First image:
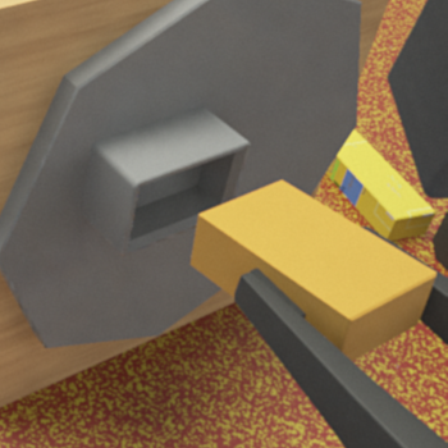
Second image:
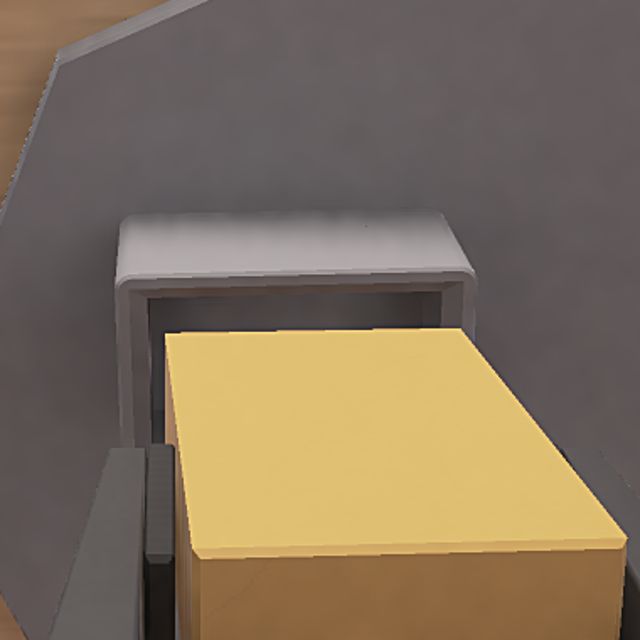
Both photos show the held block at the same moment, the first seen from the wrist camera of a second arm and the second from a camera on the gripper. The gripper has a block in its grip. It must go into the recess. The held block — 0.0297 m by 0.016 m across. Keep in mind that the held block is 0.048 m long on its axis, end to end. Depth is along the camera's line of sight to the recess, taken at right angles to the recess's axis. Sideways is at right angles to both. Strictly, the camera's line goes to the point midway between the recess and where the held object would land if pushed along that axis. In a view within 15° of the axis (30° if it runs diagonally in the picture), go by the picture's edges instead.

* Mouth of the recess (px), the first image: (186, 200)
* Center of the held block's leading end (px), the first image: (235, 221)
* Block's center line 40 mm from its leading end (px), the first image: (358, 304)
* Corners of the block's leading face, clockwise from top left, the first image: (198, 214), (278, 181), (268, 227), (190, 261)
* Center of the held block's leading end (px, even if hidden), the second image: (310, 404)
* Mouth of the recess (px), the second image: (295, 381)
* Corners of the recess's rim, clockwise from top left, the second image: (147, 305), (445, 297), (437, 454), (152, 461)
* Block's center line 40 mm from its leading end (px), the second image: (386, 598)
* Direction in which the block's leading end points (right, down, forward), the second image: [-0.05, -0.24, 0.97]
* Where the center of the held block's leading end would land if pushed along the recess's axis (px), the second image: (294, 329)
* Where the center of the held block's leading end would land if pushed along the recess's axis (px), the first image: (190, 182)
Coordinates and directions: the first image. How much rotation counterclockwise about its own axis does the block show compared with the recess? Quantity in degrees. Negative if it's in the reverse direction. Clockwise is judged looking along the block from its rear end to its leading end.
-1.3
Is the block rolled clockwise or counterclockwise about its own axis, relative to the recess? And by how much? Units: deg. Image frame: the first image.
Clockwise, 1.3°
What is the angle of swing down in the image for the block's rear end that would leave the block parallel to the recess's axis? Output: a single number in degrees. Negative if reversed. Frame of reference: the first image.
6.3
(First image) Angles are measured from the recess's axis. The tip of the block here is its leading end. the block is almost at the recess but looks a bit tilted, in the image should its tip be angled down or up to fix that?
its tip should be angled up.
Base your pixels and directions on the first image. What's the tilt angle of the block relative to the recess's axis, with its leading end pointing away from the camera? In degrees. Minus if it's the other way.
3.2
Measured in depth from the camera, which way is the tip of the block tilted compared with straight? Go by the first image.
Away from the camera
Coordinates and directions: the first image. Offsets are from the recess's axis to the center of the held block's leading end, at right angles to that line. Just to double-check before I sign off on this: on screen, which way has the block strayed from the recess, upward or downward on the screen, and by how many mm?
Upward, 4.4 mm
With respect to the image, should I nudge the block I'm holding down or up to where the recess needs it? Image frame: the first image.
down
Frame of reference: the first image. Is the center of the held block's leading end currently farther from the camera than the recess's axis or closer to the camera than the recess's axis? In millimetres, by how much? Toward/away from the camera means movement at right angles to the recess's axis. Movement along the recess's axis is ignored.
Closer, 4.9 mm
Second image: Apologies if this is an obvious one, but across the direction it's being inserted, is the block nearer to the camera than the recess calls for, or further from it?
nearer
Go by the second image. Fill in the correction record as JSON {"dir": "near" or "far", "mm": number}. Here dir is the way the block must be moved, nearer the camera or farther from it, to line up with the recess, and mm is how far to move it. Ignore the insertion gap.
{"dir": "far", "mm": 6.5}
